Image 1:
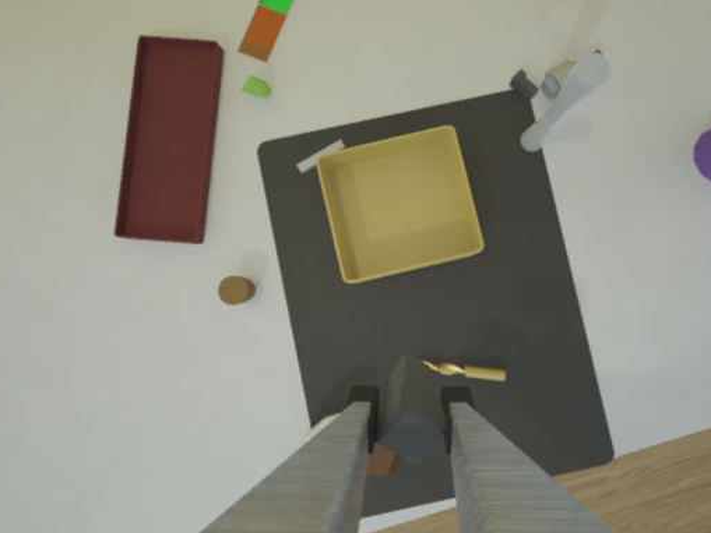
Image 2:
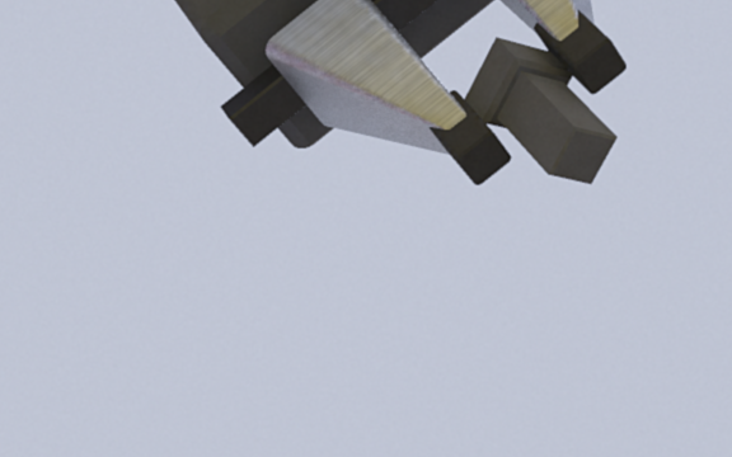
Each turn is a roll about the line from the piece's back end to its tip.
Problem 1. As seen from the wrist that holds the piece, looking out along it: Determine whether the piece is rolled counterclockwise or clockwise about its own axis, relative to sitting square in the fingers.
Clockwise
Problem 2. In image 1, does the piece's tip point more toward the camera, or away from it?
Away
